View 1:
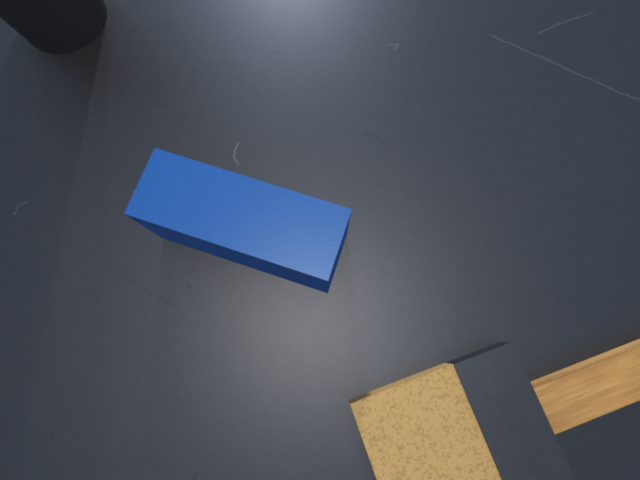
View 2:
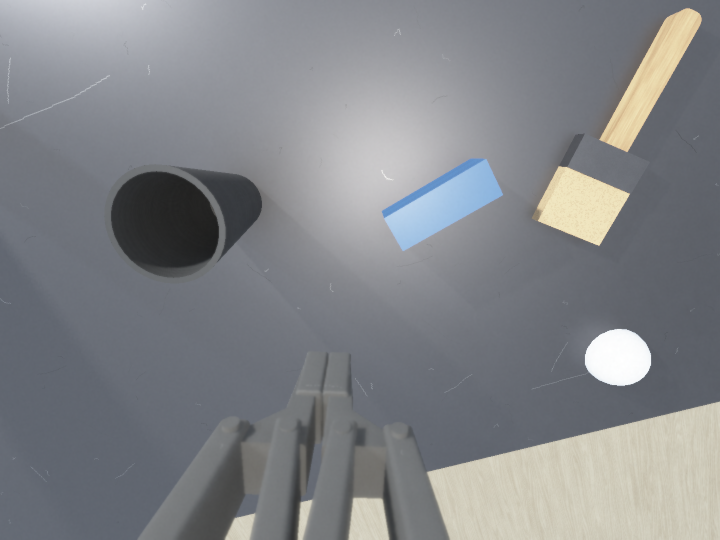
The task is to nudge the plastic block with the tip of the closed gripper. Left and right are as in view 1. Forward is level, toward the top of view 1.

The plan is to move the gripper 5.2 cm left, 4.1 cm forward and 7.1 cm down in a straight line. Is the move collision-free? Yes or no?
Yes
